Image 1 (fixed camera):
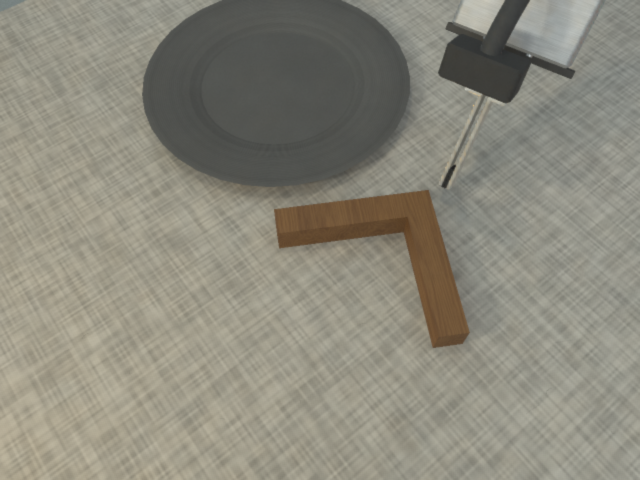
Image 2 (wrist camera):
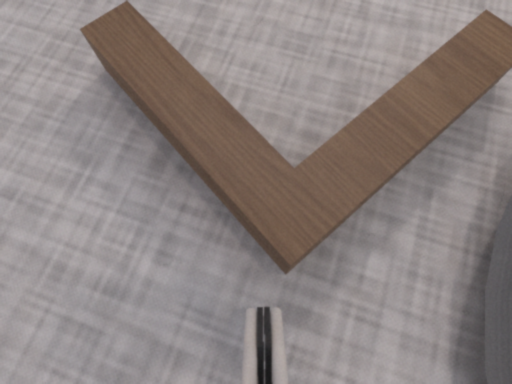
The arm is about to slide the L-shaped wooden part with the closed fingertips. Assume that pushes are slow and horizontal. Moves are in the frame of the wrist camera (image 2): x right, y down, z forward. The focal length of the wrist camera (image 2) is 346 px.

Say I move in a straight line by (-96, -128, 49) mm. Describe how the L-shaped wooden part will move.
It slides along with almost no turn.
